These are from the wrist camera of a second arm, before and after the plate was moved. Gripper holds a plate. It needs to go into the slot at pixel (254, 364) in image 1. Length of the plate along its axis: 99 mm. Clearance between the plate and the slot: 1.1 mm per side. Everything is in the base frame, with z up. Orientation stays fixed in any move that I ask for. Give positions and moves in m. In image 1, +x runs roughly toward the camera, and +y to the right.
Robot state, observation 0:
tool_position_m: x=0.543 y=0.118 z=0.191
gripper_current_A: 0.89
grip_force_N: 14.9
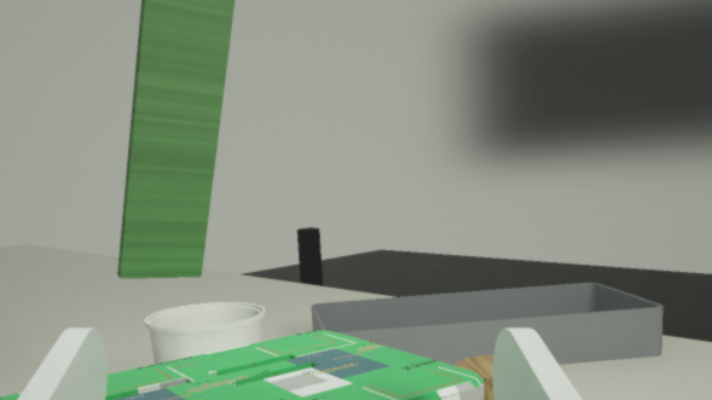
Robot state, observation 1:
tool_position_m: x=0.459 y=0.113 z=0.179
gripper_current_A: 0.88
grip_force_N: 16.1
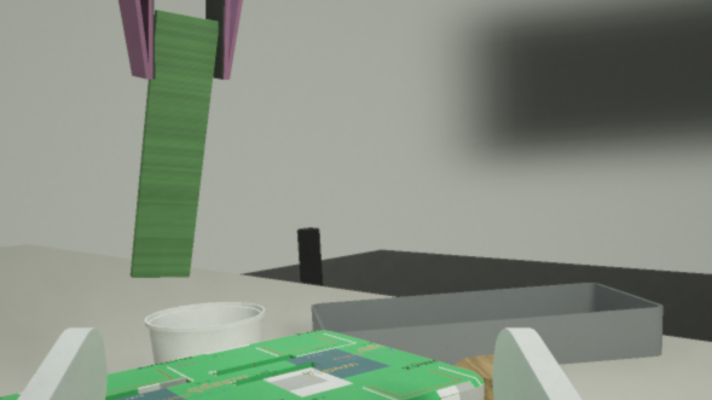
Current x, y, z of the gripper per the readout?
x=0.459 y=0.113 z=0.179
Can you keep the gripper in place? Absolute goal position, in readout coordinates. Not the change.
x=0.459 y=0.113 z=0.179
